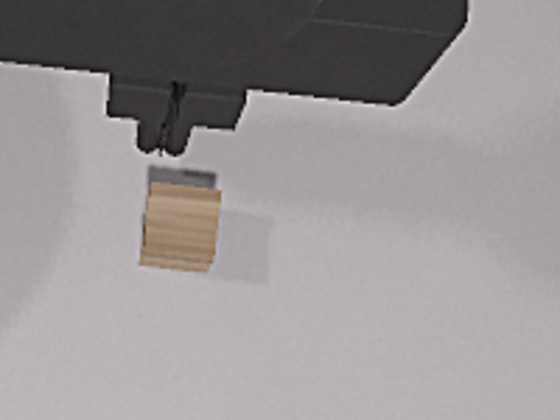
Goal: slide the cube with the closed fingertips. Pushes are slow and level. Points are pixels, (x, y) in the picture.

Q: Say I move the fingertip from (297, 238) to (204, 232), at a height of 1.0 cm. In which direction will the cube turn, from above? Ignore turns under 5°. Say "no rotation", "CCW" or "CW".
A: no rotation
